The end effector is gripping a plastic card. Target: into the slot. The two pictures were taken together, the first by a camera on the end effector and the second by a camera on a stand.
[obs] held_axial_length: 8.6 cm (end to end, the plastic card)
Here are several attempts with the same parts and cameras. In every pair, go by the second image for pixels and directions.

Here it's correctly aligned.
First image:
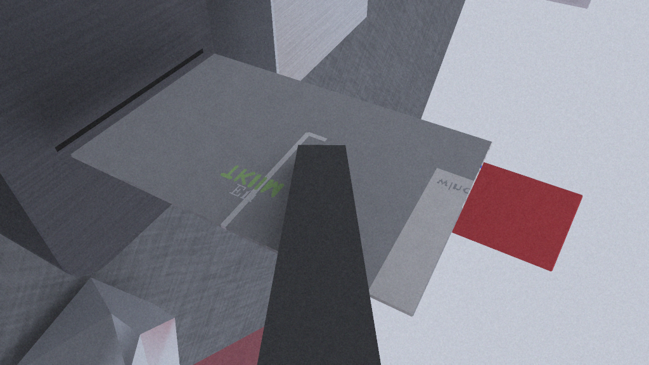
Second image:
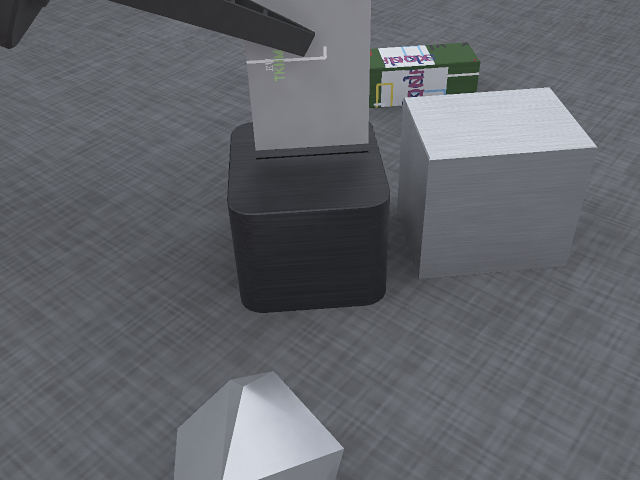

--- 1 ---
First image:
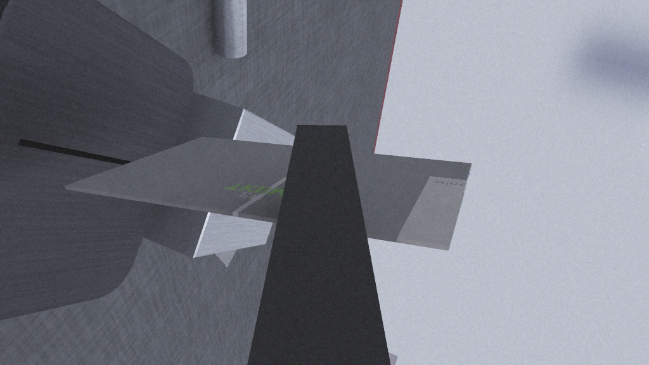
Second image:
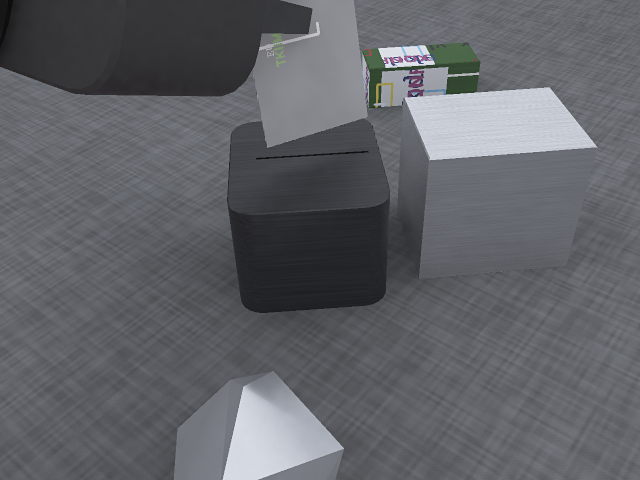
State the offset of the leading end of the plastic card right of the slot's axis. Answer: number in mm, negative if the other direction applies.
3

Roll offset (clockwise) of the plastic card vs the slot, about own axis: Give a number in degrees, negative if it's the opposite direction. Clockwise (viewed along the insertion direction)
-23

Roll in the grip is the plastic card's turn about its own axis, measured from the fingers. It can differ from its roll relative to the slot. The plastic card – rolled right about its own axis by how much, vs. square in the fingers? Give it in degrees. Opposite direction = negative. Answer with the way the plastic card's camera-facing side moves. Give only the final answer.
-25

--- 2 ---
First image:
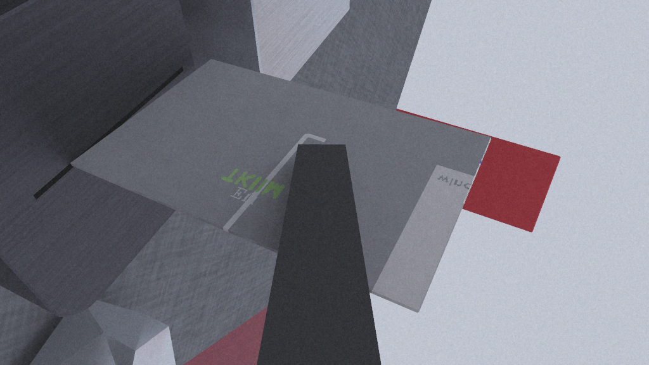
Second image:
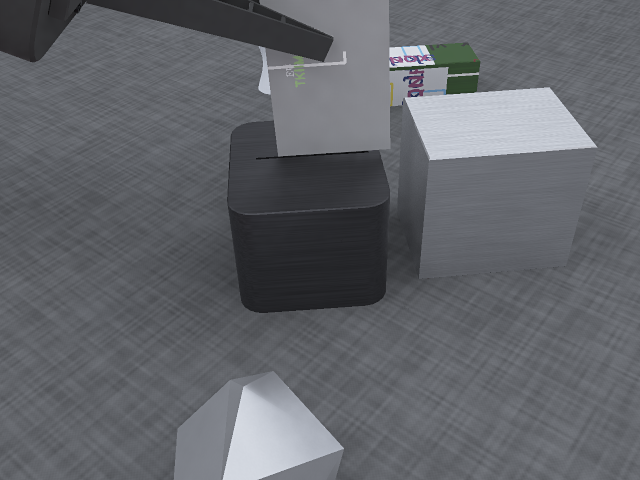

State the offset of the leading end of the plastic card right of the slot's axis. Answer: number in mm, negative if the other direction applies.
10

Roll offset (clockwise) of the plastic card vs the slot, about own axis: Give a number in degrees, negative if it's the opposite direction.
3

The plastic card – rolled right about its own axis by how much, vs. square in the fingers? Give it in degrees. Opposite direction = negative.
0

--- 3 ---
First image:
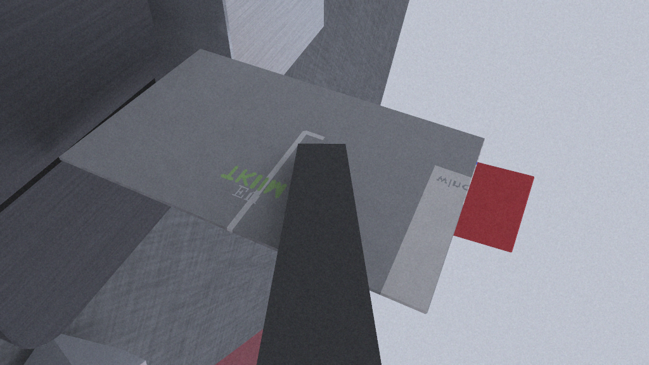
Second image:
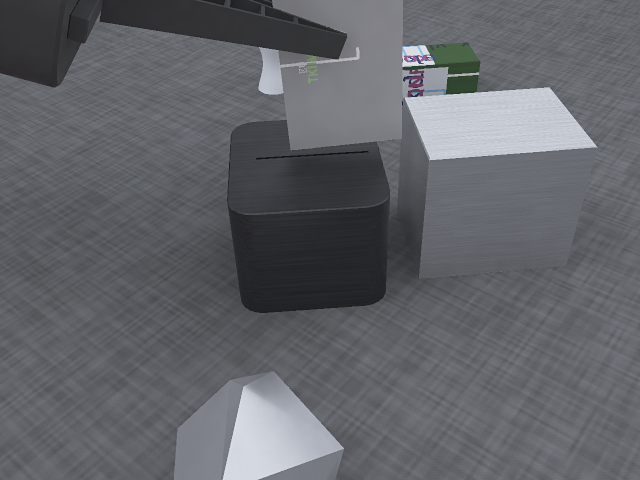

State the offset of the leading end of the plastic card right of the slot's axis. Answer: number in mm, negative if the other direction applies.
16

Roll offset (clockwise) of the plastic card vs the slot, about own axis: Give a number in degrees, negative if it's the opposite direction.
0

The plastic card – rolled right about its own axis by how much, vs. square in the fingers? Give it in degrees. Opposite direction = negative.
0
